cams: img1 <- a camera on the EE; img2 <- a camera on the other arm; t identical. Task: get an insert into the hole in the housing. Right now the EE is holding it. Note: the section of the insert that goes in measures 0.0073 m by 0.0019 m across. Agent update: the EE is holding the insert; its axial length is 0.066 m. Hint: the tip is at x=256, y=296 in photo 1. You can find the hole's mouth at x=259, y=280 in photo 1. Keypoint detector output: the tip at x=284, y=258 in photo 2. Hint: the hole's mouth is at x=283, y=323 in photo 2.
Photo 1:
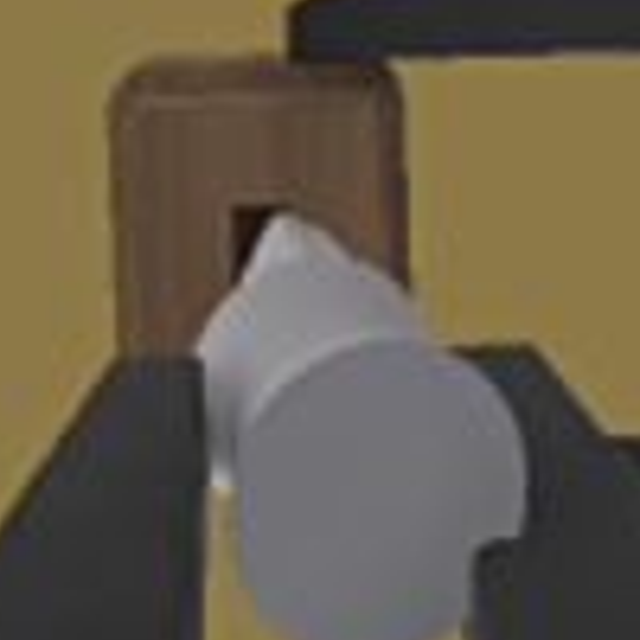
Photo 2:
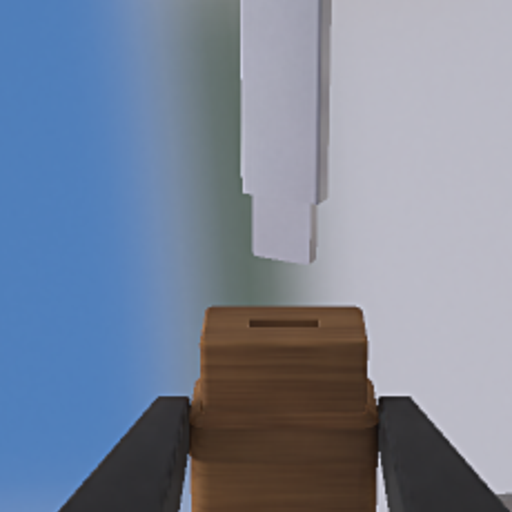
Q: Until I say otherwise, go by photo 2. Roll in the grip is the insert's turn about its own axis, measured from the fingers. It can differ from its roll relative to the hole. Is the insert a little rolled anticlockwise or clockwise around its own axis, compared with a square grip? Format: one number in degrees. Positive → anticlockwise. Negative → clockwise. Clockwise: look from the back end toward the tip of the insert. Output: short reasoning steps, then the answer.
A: Across its tip, its midline runs from x=256, y=253 to x=313, y=263
Square in the fingers, that would run from x=253, y=257 to x=315, y=258
So it's rolled about 26° clockwise
Answer: -26
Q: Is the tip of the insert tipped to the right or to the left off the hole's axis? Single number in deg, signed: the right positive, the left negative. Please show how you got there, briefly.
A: Tip at x=284, y=258
20 mm back along its center line: x=285, y=85
If it were straight, that would be at x=284, y=82
The difference has a component of 0.6 px to the right
At about 9.13 px/mm, that's 0.6 / 9.13 = 0.1 mm
Its back end leans asin(0.1 / 20) = 0° that way
Answer: 0
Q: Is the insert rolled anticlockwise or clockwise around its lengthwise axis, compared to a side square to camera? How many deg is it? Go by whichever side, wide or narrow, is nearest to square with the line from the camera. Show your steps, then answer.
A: Across its tip, its midline runs from x=256, y=253 to x=313, y=263
Square to the camera, that would run from x=253, y=257 to x=315, y=258
So it's rolled about 26° clockwise
Answer: 26° clockwise
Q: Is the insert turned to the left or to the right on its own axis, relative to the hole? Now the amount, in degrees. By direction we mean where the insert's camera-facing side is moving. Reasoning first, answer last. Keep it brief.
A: Across its tip, its midline runs from x=256, y=253 to x=313, y=263
Matched to the hole, that would run from x=253, y=257 to x=315, y=258
So it's rolled about 26° to the left
Answer: 26° left
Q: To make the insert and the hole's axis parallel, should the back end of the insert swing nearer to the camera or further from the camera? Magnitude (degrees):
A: 4° further
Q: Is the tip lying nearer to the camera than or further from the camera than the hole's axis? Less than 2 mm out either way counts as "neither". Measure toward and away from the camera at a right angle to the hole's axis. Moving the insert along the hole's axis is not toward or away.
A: neither
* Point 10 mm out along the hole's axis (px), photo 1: x=257, y=302
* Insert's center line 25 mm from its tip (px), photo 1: x=291, y=356
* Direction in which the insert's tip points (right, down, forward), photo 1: [-0.07, -0.11, 0.99]
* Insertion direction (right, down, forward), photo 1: [0.01, -0.12, 0.99]
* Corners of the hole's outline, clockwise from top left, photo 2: x=249, y=319, x=318, y=319, x=319, y=327, x=248, y=327
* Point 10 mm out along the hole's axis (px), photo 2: x=283, y=241
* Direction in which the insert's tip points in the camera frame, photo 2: [0.00, 0.89, 0.45]
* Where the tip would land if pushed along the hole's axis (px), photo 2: x=284, y=323
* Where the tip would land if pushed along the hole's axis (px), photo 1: x=257, y=279
